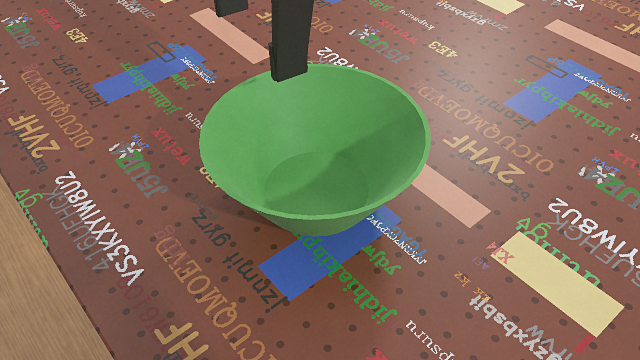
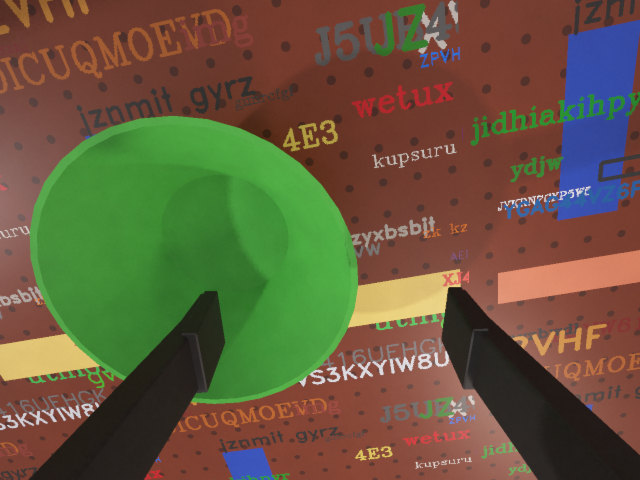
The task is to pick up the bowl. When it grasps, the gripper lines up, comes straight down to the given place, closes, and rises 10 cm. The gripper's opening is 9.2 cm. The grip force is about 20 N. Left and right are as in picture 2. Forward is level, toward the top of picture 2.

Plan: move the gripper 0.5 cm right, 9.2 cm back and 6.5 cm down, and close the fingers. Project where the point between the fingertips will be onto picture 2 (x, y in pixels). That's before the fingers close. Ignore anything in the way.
[335, 374]

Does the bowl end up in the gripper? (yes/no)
no
